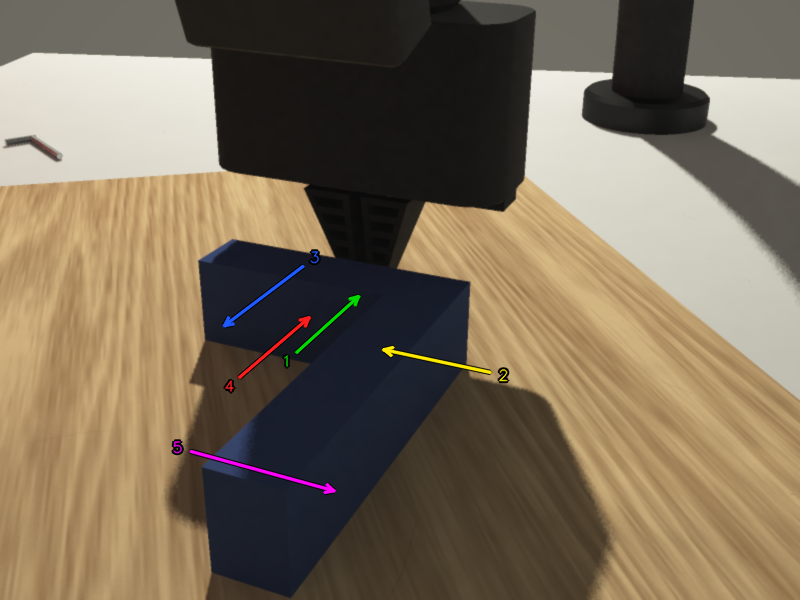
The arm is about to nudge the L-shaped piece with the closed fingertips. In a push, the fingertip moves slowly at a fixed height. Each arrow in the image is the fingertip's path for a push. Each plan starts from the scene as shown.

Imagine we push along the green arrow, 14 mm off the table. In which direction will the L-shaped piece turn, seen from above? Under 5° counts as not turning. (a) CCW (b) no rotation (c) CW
c

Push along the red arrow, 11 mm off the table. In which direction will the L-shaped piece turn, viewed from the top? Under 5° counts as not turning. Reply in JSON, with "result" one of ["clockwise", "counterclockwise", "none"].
{"result": "clockwise"}
